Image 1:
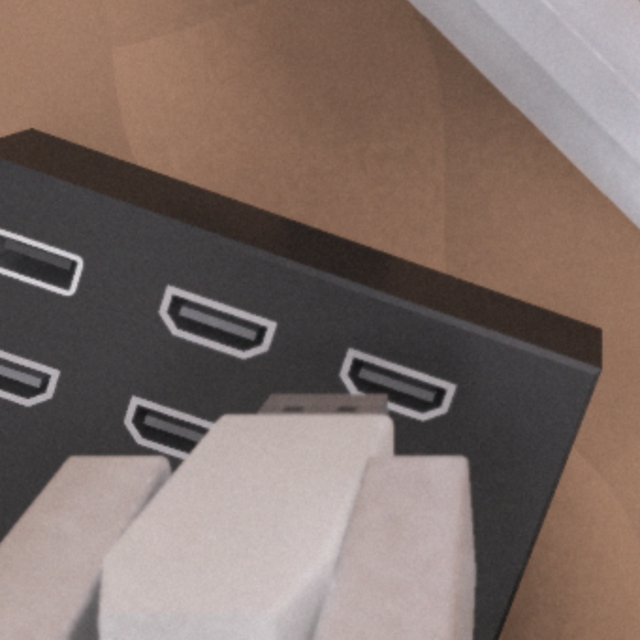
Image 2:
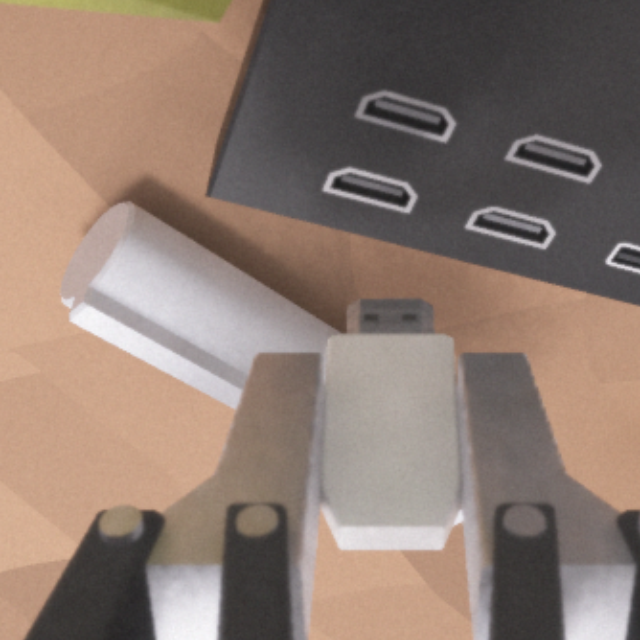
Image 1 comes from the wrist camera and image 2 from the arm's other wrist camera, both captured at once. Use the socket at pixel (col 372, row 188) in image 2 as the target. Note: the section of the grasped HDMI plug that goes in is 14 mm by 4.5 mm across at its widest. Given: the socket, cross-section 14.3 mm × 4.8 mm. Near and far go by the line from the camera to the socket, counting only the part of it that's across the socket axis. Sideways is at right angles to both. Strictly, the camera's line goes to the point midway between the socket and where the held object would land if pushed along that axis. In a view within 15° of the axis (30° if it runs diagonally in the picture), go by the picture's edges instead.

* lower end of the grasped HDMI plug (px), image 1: (330, 410)
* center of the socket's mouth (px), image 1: (395, 387)
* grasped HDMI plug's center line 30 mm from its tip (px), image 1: (235, 568)
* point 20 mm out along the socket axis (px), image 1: (360, 460)
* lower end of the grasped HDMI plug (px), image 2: (390, 306)
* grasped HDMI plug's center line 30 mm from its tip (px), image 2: (390, 471)
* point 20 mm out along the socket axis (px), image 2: (371, 273)
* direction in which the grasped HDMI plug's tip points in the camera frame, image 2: [0.00, -0.65, 0.76]
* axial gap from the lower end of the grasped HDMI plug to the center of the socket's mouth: 21 mm
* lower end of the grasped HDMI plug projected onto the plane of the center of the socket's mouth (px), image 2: (390, 217)
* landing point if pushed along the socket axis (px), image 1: (372, 341)
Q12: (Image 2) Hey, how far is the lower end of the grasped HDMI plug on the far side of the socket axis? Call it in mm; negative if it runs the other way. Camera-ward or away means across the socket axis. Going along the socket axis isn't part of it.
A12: 7
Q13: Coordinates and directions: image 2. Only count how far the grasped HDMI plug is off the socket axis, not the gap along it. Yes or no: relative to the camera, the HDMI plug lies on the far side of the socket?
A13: Yes
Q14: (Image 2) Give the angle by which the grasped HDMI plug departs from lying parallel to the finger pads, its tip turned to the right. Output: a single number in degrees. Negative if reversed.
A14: 0
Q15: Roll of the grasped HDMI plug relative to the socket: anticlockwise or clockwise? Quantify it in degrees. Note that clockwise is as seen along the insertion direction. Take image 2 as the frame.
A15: anticlockwise, 20°
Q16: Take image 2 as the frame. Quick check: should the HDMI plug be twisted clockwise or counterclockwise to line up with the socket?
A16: clockwise
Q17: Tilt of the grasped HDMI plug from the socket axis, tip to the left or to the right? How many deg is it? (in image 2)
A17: 0°
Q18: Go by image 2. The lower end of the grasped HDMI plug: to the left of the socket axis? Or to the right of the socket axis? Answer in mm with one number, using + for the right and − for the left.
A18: 3
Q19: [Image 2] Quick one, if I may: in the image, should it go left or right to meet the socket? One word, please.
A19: left
